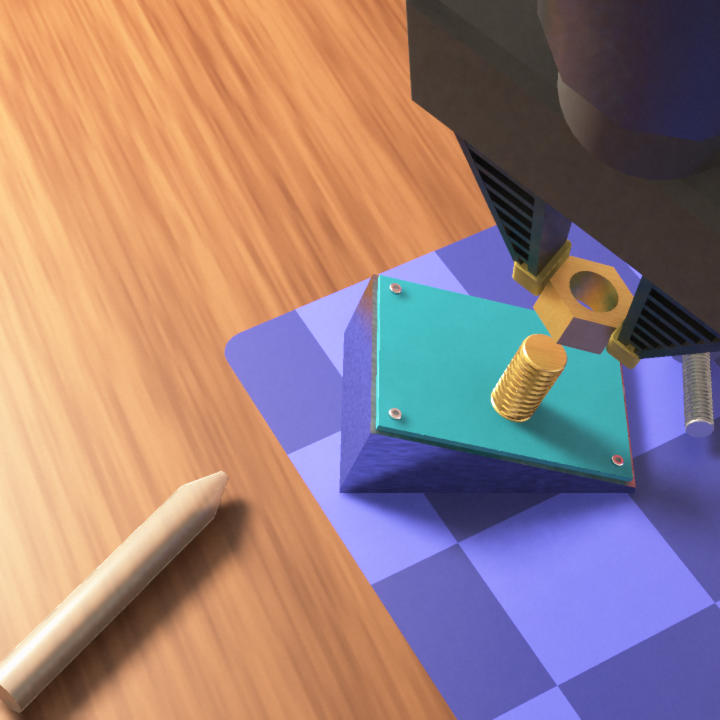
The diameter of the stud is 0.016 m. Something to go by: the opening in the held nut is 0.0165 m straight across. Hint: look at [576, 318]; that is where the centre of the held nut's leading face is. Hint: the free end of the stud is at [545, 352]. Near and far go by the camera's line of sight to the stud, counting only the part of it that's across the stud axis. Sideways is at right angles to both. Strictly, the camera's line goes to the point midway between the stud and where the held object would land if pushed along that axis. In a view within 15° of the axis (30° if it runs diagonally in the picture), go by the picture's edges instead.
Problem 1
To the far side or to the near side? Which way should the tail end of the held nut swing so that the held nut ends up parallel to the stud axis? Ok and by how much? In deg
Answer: 0.0°

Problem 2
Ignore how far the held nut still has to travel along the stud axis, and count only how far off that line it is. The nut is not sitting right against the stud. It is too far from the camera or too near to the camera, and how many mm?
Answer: Too far from the camera, by 3.9 mm.

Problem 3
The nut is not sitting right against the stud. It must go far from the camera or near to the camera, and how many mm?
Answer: Near to the camera, by 3.9 mm.

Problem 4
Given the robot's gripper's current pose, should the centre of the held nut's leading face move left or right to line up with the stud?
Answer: Left

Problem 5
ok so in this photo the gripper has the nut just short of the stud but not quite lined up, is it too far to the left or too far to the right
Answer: too far to the right

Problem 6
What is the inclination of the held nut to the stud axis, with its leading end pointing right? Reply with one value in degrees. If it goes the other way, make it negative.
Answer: 0.0
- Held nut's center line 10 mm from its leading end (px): [589, 298]
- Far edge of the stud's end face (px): [554, 339]
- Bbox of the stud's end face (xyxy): [524, 334, 566, 370]
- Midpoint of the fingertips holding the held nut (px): [586, 304]
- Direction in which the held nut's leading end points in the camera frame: [-0.31, 0.60, 0.74]
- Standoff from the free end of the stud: 15.6 mm
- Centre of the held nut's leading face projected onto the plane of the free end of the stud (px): [556, 348]
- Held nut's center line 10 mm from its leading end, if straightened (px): [589, 298]
